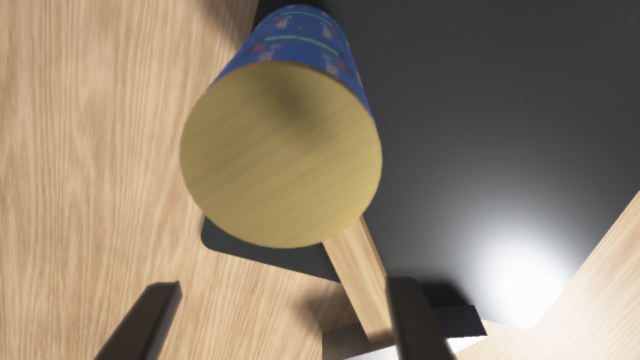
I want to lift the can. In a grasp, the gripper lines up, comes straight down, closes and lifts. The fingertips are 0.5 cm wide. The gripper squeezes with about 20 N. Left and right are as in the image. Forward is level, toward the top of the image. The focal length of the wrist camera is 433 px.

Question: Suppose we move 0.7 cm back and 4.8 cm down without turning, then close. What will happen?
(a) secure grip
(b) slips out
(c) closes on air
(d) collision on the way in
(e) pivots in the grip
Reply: b

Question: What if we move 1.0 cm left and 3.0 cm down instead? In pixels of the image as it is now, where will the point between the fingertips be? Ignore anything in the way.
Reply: [257, 217]

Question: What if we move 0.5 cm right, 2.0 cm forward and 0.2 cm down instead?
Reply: [302, 209]
